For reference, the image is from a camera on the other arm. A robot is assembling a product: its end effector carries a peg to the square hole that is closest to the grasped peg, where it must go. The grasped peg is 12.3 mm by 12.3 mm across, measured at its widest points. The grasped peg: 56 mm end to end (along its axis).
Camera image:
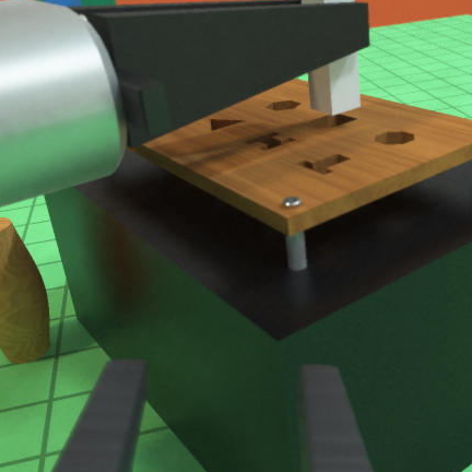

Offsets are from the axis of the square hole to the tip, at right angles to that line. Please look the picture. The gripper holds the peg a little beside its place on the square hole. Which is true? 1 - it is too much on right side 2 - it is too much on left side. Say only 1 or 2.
1

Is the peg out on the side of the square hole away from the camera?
No

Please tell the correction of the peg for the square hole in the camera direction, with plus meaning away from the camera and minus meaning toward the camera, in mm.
+5.5 mm

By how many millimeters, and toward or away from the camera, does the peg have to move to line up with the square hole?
5.5 mm away from the camera.
